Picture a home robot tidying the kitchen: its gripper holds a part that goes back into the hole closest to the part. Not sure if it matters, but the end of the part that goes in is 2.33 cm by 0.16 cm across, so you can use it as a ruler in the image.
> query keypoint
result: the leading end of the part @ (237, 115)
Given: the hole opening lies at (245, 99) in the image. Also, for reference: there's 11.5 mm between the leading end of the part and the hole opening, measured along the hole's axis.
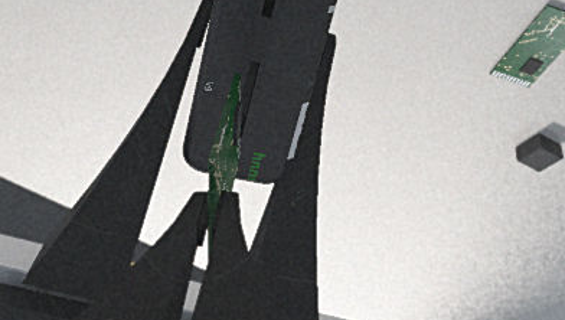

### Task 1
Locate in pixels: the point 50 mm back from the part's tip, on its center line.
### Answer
(214, 204)
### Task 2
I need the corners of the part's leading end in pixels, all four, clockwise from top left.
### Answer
(234, 73), (240, 73), (239, 155), (233, 155)
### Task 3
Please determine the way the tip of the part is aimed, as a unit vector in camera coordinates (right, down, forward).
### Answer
[-0.03, -0.21, 0.98]
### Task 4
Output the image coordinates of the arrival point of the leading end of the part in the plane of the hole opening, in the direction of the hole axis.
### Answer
(240, 94)
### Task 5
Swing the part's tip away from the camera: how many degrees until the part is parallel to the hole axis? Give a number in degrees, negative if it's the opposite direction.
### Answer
-9
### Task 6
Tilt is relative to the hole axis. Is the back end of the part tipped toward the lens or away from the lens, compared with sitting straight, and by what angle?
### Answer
Toward the lens, 9°
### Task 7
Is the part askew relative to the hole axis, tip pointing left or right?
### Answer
Right
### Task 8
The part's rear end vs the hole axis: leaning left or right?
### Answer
Left
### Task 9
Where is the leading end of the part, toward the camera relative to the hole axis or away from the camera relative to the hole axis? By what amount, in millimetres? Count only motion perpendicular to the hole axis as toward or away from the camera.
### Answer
Toward, 1 mm
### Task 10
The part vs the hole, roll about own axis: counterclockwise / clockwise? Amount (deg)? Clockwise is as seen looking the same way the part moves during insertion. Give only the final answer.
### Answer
Counterclockwise, 12 deg
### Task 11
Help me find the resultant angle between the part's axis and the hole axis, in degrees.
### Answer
9 deg
